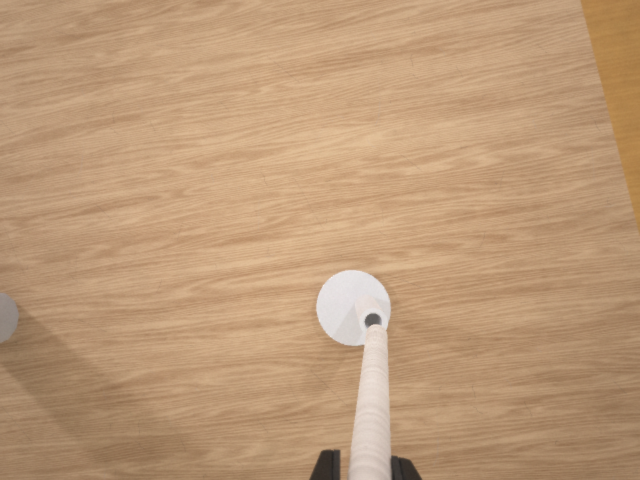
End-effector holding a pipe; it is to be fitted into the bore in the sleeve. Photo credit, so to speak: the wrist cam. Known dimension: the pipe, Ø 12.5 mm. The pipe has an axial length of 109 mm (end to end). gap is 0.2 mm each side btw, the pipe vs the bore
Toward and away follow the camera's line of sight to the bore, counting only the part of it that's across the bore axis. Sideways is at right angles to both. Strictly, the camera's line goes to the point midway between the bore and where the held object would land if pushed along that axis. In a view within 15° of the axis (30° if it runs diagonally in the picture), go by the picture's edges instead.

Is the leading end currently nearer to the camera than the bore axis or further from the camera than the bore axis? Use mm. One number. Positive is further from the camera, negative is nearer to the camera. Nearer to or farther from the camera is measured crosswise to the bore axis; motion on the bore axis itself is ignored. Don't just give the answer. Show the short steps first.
Leading end at (376, 334), bore at (373, 322)
Gap along the axis ≈ 38.0 mm
Pushed straight in, it lands at (369, 318)
Its miss has a component of 5.2 px nearer to the camera
Scale that way ≈ 1.39 px/mm
Offset = 5.2 / 1.39 = 3.7 mm
Final answer: -3.7

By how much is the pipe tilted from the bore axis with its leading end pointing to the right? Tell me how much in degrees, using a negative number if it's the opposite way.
12

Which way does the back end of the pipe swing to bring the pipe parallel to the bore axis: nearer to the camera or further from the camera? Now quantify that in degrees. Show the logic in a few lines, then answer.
Leading end at (376, 334)
50 mm back along its center line: (373, 388)
If it were straight, that would be at (392, 371)
The difference has a component of 10.1 px further from the camera
At about 2.48 px/mm, that's 10.1 / 2.48 = 4.1 mm
Its back end leans asin(4.1 / 50) = 5° that way, so its leading end points nearer to the camera
Final answer: Nearer, 5°

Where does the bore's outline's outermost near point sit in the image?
(369, 314)

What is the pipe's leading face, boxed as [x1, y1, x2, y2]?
[366, 324, 387, 344]

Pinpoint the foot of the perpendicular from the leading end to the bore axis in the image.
(381, 339)

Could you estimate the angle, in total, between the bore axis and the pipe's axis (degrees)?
13°
